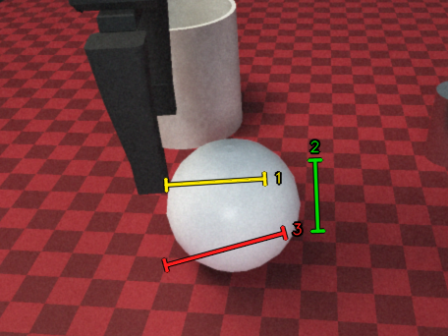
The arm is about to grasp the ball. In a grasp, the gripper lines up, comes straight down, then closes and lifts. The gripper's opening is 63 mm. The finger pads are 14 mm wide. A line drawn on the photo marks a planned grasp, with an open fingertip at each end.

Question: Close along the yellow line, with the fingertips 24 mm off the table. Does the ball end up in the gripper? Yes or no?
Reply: No
